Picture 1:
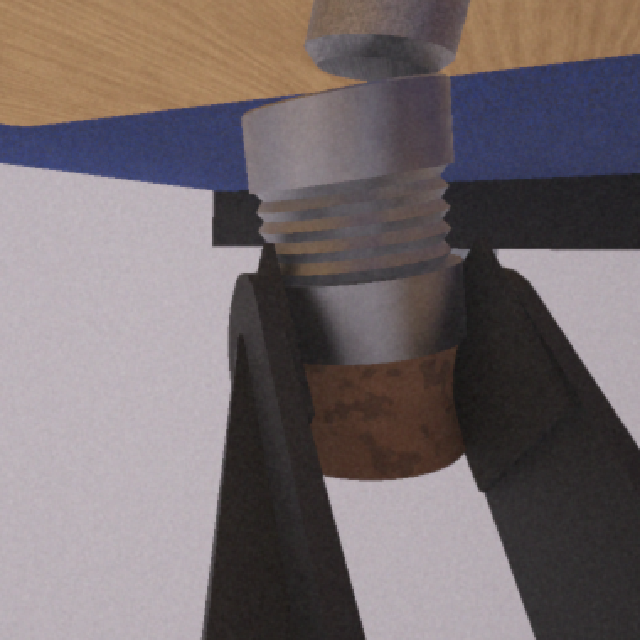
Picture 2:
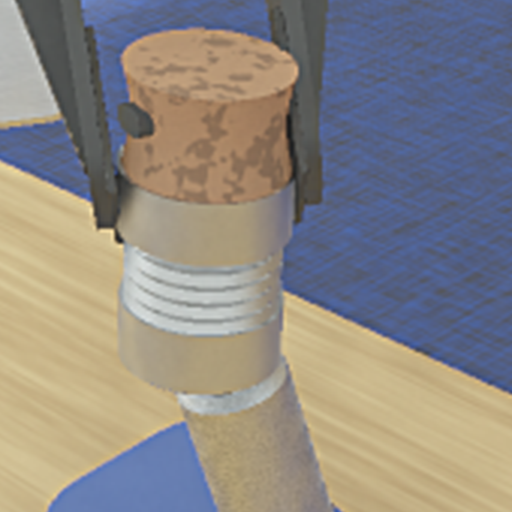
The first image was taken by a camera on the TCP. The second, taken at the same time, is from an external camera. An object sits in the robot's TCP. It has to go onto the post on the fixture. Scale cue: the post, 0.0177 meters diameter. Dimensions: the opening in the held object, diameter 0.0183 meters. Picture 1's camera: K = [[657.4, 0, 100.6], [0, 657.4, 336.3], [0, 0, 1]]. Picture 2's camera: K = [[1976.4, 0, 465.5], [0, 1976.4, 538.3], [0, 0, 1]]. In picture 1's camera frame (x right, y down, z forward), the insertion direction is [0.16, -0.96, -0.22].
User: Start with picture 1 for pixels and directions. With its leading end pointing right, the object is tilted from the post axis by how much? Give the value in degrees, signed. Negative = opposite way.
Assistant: -17

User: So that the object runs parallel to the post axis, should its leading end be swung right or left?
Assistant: right

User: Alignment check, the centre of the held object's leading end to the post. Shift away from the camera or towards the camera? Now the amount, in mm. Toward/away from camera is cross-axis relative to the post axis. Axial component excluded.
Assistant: away, 1.4 mm

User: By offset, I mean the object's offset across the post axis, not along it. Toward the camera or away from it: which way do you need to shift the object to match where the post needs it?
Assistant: Away

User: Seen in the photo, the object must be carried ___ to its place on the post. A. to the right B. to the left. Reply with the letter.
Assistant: A

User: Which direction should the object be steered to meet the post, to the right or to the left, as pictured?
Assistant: It should be steered to the right.

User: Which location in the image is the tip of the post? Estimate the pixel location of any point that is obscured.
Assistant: (372, 70)

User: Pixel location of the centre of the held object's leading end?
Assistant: (339, 97)

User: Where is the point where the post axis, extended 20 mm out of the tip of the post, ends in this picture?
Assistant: (335, 230)

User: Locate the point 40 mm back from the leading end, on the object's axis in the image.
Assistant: (363, 399)

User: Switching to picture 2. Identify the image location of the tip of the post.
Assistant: (228, 368)

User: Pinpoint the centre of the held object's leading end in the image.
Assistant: (199, 353)

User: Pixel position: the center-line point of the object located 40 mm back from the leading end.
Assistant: (208, 106)

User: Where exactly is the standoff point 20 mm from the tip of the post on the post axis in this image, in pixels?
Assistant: (192, 259)

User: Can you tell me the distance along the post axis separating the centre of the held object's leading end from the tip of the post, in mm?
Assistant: 3.8 mm

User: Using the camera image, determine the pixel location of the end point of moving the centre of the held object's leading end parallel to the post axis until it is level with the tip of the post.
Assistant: (206, 373)

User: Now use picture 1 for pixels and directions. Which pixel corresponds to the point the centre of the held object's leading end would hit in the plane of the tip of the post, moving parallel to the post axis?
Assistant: (346, 65)
